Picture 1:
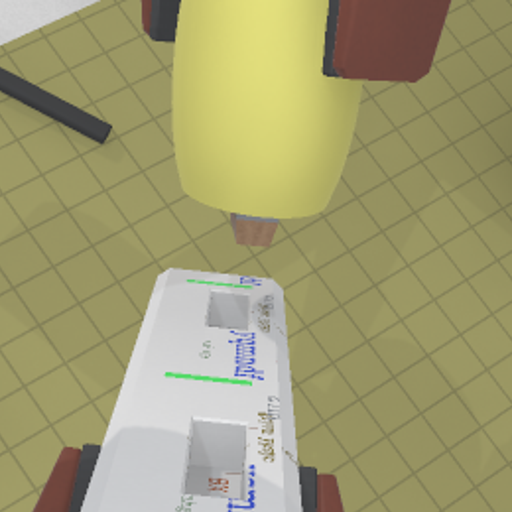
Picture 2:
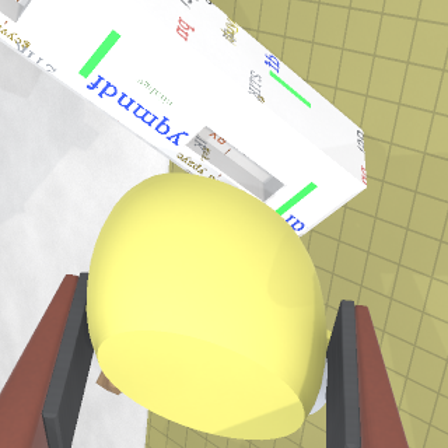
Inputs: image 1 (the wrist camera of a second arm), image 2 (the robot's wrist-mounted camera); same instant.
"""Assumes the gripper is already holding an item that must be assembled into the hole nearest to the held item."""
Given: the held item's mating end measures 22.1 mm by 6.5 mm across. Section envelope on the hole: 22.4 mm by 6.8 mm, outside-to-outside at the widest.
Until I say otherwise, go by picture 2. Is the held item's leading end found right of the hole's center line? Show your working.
Leading end at (224, 211), hole at (236, 166)
Gap along the axis ≈ 13.2 mm
Pushed straight in, it lands at (229, 171)
Its miss has a component of 6.5 px left
Scale that way ≈ 4.62 px/mm
Offset = 6.5 / 4.62 = 1.4 mm
Final answer: no
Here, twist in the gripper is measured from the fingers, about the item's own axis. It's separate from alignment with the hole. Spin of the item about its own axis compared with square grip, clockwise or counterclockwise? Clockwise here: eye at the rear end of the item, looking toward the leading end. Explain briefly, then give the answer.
Across its leading end, its midline runs from (188, 190) to (258, 232)
Square in the fingers, that would run from (181, 207) to (267, 216)
So it's rolled about 31° clockwise
Final answer: clockwise
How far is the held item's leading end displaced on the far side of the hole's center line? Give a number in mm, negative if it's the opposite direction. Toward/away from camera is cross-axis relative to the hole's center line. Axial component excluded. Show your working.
Picture 2: leading end at (224, 211), hole at (236, 166)
Picture 1: leading end at (249, 233), hole at (229, 308)
Let g be the gap along the axis, d the offset away from picture 2's camera, and s the offset to the right in picture 2
s ≈ -1.4 mm
In picture 2 it looks 9.3 mm out along the axis: 0.62 g + 0.78 d + 0.01 s = 9.3
In picture 1 it looks 12.6 mm out along the axis: 0.96 g + 0.16 d + 0.22 s = 12.6
Solving: g = 13.2 mm, d = 1.4 mm
Final answer: +1.4
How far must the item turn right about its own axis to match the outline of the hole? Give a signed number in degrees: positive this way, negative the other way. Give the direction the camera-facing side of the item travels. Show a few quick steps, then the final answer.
Across its leading end, its midline runs from (188, 190) to (258, 232)
Matched to the hole, that would run from (190, 188) to (256, 234)
So it's rolled about 4° left
Final answer: +4
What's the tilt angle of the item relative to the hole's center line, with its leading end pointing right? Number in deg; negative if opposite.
0
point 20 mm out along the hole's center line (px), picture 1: (242, 190)
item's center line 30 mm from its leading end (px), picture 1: (270, 39)
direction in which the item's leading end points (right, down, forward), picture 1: [-0.10, 0.90, 0.43]
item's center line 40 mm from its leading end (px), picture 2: (207, 366)
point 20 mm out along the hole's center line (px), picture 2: (229, 230)
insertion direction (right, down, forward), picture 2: [0.07, -0.76, 0.65]
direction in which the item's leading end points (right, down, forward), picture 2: [0.06, -0.76, 0.65]
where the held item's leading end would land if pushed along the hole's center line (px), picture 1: (240, 310)
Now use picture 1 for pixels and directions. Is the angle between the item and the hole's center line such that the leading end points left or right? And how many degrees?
0°
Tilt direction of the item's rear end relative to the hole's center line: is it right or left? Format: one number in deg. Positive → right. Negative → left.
0
